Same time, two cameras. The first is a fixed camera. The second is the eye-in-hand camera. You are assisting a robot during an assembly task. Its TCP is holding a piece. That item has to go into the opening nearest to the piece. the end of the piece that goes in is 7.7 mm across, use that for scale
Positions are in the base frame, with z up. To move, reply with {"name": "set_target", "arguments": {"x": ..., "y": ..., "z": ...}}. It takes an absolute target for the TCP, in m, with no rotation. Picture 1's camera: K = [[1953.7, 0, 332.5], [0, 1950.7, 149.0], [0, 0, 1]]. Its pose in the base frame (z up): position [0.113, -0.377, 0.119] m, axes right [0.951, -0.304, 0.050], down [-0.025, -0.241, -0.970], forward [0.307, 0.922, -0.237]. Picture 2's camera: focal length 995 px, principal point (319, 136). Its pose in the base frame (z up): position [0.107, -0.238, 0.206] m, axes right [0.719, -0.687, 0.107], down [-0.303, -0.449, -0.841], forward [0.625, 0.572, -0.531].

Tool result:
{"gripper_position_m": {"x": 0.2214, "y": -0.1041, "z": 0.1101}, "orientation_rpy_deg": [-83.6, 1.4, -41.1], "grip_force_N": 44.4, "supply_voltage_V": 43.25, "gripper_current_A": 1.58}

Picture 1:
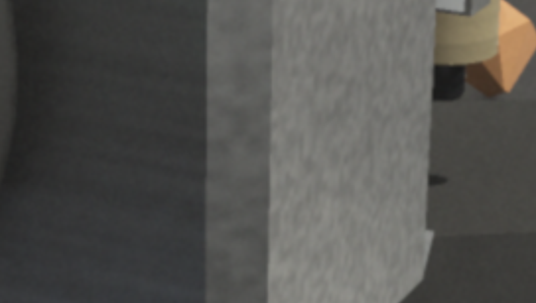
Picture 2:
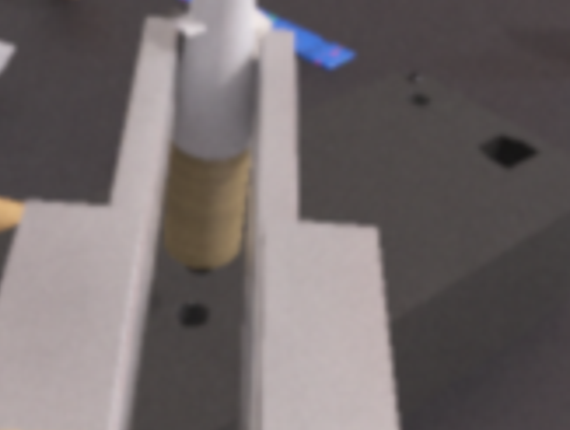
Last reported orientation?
[-83.6, 1.4, -41.1]
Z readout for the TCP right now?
0.1101 m
